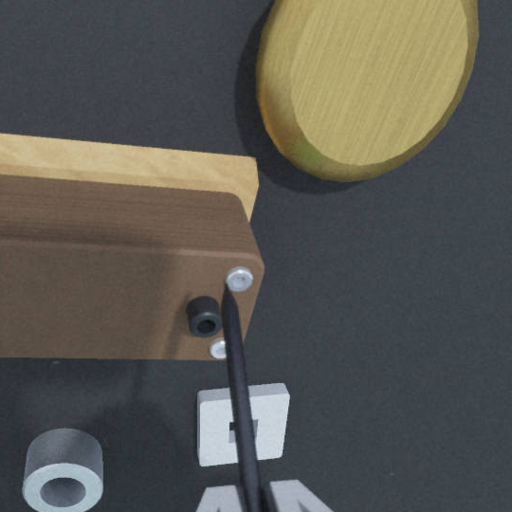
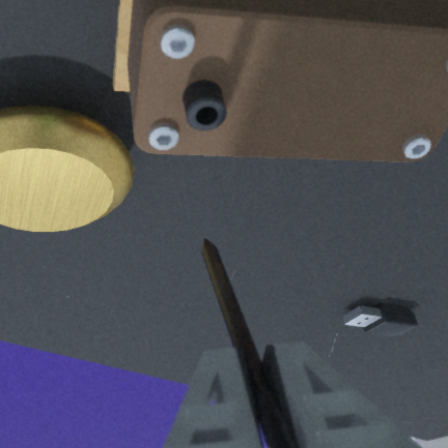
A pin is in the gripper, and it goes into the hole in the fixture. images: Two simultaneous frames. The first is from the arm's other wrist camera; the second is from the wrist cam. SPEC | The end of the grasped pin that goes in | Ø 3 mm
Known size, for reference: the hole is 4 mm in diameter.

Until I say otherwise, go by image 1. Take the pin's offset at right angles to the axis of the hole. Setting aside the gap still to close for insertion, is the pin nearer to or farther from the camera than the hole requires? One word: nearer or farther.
nearer
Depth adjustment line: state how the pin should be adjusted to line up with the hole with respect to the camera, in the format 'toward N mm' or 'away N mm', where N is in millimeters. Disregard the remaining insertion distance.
away 19.1 mm
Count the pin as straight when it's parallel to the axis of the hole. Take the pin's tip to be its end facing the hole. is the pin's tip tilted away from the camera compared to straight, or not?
no
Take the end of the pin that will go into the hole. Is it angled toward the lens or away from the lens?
Toward the lens
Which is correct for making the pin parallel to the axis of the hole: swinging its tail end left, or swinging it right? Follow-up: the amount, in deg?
Right, 5.9 degrees
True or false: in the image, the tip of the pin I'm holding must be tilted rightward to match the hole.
False
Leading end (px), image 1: (226, 284)
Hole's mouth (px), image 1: (206, 326)
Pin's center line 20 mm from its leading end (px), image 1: (239, 396)
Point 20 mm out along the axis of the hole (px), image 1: (221, 400)
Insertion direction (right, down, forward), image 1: [-0.13, -0.72, 0.68]
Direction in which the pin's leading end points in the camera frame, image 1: [-0.09, -0.92, 0.39]
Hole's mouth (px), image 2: (206, 116)
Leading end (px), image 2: (205, 239)
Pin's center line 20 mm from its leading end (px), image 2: (227, 300)
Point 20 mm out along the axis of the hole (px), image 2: (225, 196)
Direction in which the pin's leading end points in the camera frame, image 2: [-0.16, -0.44, 0.88]
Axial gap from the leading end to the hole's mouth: 11.1 mm
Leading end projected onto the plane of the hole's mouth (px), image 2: (197, 197)
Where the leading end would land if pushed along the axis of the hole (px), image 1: (216, 246)
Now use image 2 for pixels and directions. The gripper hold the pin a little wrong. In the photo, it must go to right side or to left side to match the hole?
Right side
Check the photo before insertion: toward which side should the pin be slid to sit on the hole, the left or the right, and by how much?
The right, 4.8 mm
